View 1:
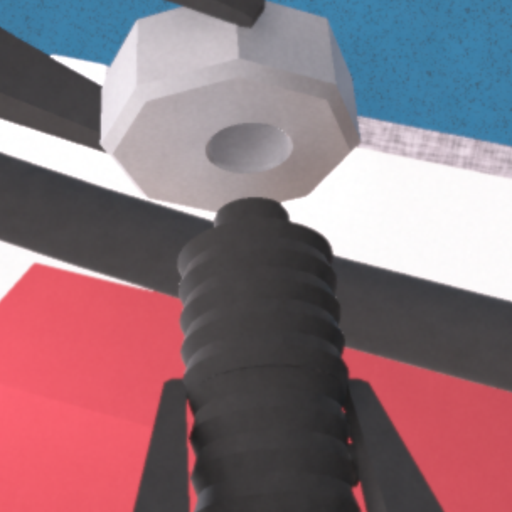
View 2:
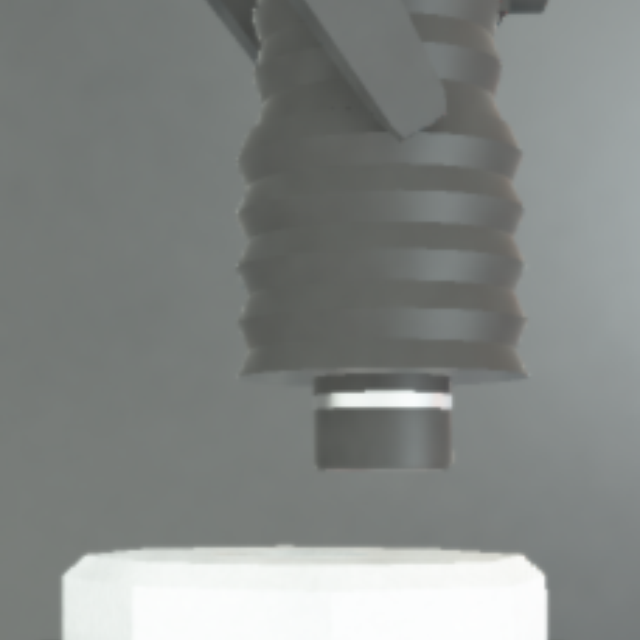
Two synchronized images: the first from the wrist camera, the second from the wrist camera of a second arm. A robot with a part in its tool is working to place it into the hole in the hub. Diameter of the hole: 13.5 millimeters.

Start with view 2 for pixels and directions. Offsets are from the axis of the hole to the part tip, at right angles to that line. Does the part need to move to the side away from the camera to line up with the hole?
No
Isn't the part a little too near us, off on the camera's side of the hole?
No
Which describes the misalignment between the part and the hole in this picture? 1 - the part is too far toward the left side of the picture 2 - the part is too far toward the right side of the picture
2
